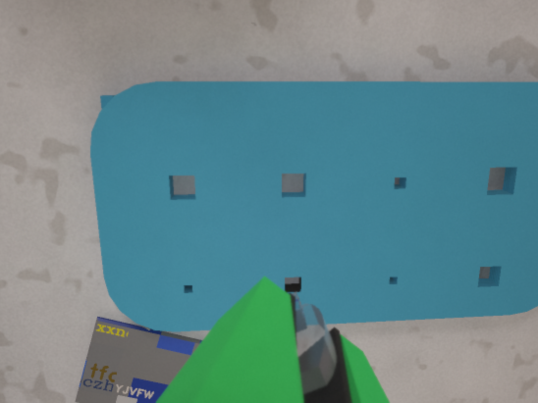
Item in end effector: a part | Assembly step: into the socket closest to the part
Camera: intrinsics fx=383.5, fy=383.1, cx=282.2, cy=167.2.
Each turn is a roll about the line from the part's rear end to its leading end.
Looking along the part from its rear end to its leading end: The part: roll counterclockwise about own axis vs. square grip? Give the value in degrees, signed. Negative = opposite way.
-28

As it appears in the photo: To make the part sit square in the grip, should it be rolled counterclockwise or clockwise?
counterclockwise

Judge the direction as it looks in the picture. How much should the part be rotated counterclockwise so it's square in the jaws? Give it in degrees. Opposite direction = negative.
28

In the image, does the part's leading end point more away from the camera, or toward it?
away

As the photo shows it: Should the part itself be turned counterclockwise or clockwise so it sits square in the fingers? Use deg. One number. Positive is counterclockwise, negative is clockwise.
28
